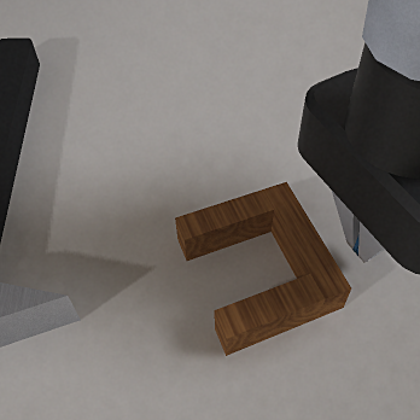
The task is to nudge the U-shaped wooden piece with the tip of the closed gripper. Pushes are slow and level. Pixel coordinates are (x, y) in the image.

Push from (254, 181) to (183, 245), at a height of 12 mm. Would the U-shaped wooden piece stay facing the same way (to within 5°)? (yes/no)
no
